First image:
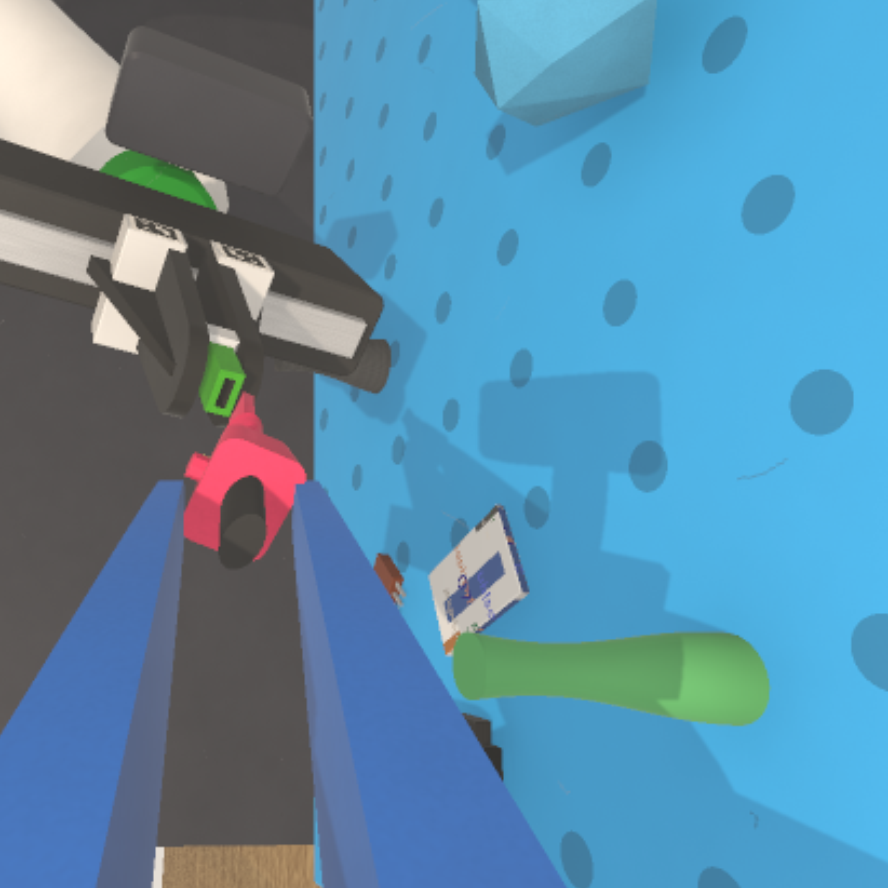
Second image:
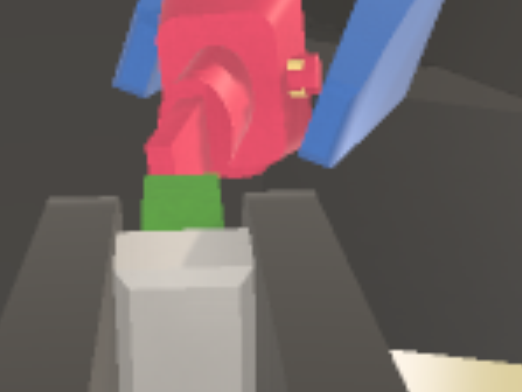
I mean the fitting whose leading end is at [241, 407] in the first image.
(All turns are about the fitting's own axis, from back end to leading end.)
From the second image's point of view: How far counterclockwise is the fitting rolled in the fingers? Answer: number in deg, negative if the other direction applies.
+25.0
